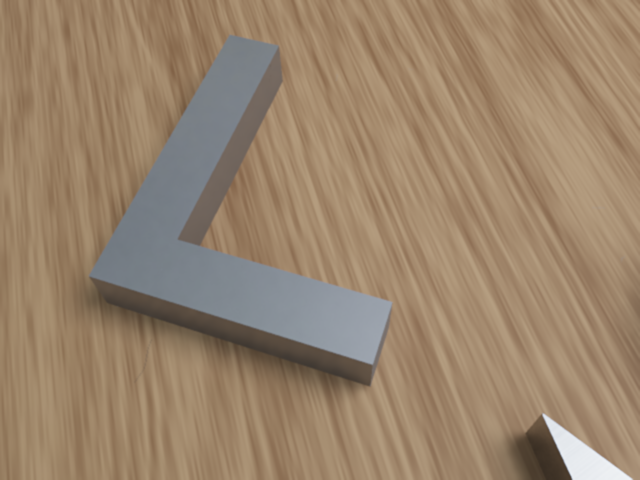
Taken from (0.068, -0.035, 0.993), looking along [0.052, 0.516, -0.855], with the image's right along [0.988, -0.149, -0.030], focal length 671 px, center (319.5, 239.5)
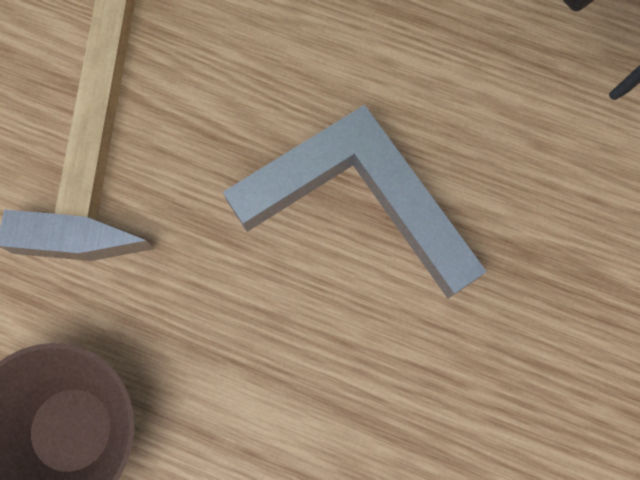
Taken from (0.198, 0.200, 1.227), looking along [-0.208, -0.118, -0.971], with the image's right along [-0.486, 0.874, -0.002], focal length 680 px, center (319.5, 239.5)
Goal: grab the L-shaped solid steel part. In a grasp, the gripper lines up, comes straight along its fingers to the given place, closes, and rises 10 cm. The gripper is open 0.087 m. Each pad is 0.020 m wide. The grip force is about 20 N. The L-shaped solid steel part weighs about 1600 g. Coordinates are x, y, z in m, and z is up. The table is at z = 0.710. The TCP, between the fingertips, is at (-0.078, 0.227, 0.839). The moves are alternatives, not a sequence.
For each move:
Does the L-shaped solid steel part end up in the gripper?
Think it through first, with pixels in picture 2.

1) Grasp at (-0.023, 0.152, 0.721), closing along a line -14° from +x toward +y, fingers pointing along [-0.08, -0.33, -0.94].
Open fingertips: (366, 166) and (438, 92)
Their height above the table: 0.011 m
Way in: a finger hits the L-shaped solid steel part at (380, 175).
Answer: No.

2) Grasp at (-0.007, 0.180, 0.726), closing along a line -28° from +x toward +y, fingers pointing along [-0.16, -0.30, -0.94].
Open fingertips: (380, 187) and (472, 130)
Their height above the table: 0.016 m
Way in: a finger hits the L-shaped solid steel part at (388, 199).
Answer: No.
